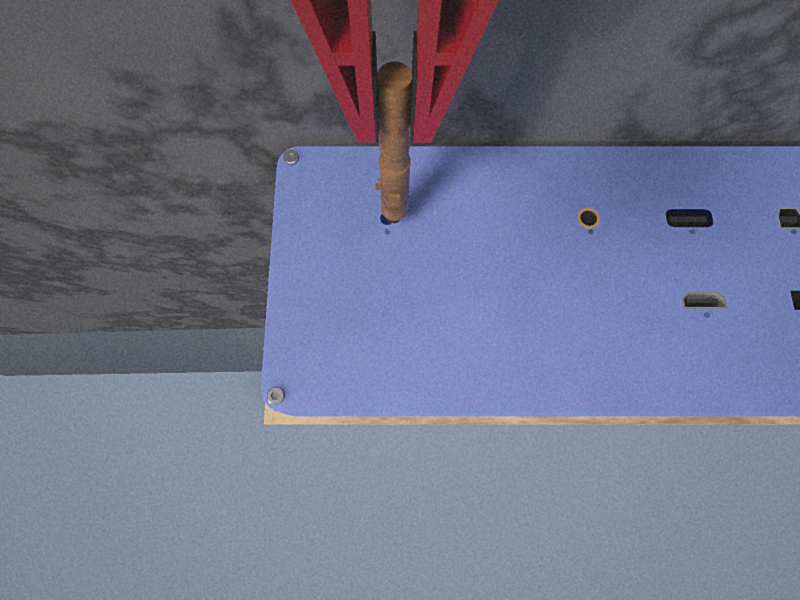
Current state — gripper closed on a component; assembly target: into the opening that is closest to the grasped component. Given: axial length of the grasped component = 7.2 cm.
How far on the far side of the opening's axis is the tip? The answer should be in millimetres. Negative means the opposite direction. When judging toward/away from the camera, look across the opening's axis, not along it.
-2

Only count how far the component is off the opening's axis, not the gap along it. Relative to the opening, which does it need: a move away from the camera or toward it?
away

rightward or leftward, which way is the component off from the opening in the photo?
rightward

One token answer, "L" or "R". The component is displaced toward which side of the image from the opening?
R

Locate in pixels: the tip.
[394, 217]

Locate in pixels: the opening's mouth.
[387, 218]

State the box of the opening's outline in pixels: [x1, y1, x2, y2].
[380, 211, 394, 224]

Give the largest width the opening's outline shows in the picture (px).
14

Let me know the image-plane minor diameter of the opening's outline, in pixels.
13

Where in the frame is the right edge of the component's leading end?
[401, 217]

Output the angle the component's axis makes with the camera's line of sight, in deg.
26.0

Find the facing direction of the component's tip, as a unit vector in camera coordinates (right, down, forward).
[0.00, 0.27, 0.96]

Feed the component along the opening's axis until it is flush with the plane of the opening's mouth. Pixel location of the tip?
[394, 223]
